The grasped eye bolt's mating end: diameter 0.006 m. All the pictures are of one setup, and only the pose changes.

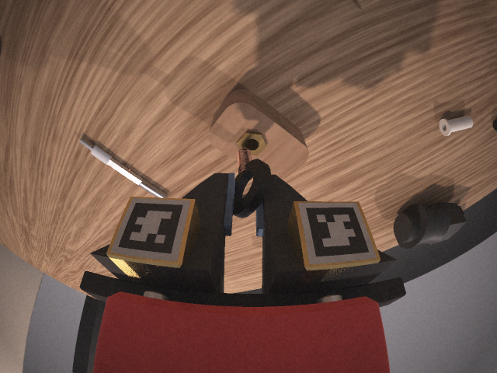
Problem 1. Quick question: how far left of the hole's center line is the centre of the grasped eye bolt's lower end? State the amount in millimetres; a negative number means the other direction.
3.5
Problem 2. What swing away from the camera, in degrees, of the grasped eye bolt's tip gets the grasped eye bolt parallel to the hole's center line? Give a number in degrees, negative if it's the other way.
-7
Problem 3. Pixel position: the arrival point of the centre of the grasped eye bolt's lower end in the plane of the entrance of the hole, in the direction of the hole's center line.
[244, 149]

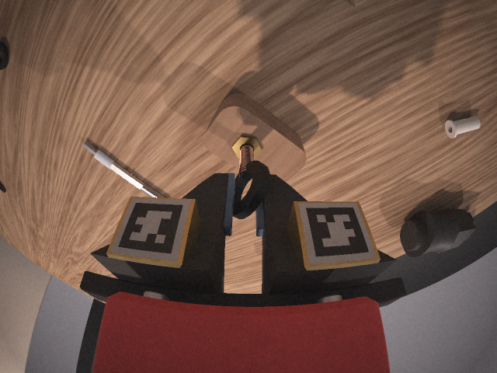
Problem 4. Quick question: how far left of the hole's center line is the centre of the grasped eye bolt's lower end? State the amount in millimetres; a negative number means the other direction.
0.0
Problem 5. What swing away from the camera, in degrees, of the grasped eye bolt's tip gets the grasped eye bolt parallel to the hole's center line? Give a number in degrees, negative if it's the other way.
0
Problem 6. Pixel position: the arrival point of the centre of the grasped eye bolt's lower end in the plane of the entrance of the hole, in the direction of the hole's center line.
[247, 149]

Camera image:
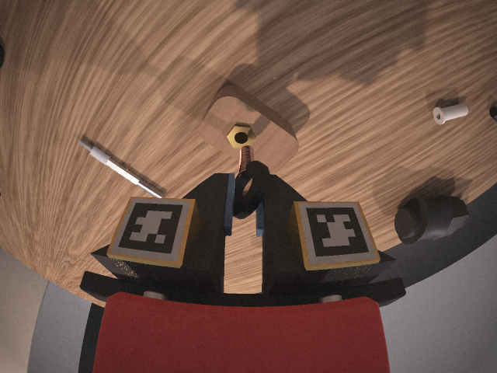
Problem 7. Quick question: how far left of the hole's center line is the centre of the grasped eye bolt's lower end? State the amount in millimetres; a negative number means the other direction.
-2.8
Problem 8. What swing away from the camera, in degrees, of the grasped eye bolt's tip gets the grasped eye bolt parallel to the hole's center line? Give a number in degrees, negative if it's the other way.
0
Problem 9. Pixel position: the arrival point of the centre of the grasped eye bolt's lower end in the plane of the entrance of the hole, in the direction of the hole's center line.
[247, 142]

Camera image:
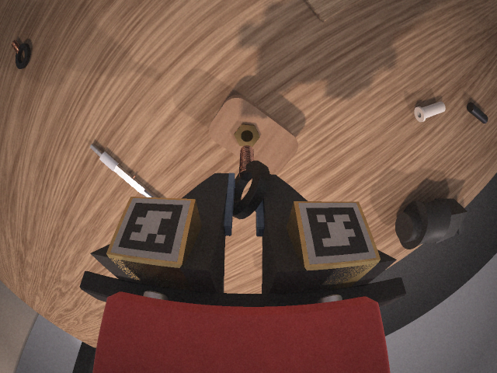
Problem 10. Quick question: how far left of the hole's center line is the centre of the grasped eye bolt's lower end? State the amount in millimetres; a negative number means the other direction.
0.5
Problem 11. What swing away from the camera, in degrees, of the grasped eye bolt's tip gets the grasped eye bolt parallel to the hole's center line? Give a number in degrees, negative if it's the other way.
14
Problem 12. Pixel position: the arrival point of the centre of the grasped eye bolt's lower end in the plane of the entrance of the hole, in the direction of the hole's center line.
[246, 138]

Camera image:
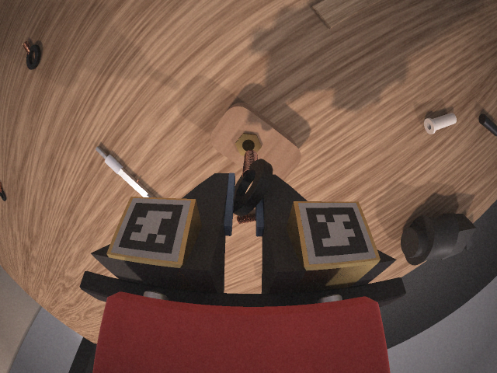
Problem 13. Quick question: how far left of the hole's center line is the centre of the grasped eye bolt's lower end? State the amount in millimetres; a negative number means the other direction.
-1.8
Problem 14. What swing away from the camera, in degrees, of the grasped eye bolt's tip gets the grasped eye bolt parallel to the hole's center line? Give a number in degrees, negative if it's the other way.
7
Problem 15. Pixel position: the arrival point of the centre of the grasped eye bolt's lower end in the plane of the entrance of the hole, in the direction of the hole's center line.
[251, 145]

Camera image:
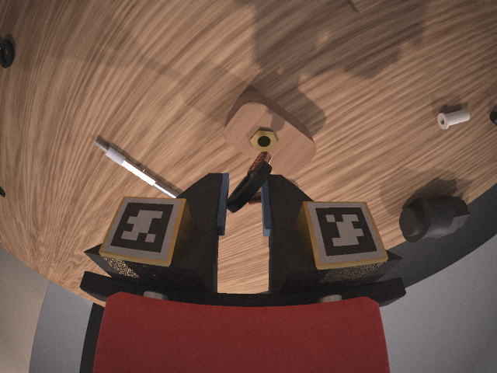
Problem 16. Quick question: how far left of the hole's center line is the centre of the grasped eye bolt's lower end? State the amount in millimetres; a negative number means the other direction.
0.2
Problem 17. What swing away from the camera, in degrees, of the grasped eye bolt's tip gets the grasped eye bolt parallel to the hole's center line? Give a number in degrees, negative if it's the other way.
-12
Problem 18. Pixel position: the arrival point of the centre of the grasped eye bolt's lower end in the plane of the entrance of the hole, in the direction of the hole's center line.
[263, 143]

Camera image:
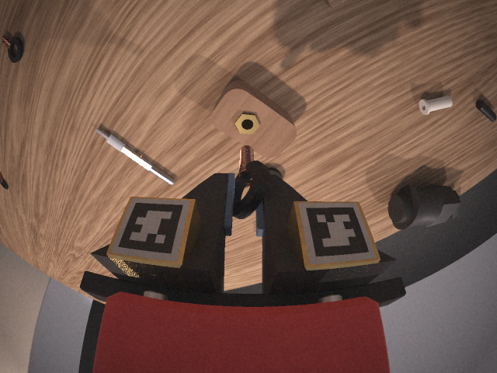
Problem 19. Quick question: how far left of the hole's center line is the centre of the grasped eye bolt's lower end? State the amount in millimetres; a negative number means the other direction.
0.0
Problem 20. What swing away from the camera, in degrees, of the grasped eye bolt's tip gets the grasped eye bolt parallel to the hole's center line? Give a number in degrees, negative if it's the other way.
0
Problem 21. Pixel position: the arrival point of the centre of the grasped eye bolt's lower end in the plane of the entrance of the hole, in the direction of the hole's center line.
[247, 124]

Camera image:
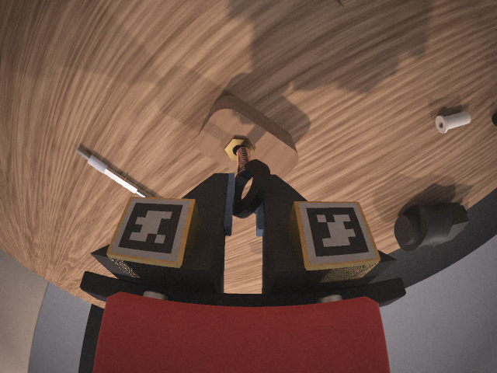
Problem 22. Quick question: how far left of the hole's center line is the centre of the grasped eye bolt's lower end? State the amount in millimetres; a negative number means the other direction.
-1.6
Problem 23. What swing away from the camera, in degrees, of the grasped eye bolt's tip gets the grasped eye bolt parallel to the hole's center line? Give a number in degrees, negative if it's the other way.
-3
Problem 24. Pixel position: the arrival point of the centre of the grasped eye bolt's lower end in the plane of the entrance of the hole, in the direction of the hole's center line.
[243, 150]
